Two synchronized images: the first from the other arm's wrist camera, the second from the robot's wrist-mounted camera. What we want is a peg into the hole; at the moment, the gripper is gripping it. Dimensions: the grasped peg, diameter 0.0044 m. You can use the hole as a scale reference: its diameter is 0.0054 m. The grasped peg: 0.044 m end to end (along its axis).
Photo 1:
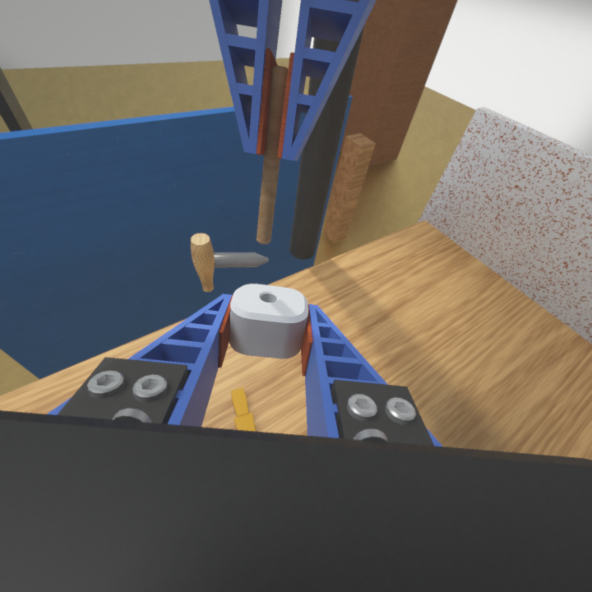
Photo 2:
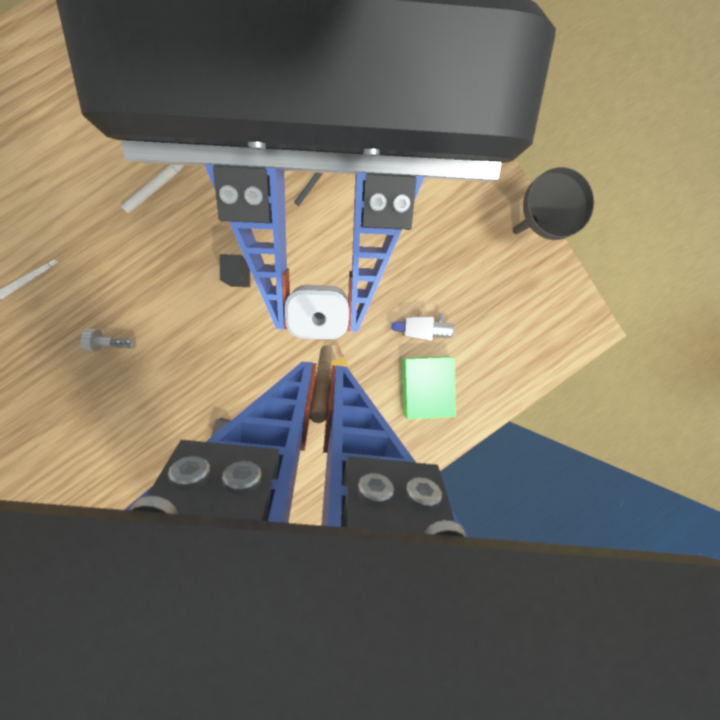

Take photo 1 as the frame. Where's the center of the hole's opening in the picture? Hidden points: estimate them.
[268, 296]
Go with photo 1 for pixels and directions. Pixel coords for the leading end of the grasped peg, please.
[263, 242]
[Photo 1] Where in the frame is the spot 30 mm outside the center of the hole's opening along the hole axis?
[279, 203]
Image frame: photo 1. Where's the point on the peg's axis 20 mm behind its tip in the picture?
[270, 174]
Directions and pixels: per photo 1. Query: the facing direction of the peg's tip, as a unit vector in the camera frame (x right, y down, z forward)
[-0.15, 0.86, 0.50]
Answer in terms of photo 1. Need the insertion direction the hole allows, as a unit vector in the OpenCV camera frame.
[-0.14, 0.83, 0.54]
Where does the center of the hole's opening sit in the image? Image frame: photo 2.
[318, 319]
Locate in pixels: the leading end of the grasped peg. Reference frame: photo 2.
[326, 350]
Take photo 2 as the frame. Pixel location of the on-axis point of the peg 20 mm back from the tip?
[323, 374]
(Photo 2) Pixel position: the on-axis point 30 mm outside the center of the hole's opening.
[312, 342]
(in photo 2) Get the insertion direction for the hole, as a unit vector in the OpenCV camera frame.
[-0.05, -0.34, 0.94]
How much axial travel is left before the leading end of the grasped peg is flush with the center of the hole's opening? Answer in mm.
15.0 mm
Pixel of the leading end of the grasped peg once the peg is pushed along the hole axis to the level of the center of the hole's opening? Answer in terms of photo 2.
[327, 338]
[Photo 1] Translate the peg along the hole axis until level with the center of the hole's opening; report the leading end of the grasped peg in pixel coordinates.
[259, 283]
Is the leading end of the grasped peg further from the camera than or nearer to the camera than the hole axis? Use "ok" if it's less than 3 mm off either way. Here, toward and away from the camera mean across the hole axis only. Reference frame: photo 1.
Further
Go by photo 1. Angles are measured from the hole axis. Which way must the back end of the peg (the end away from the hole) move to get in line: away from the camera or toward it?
Toward it
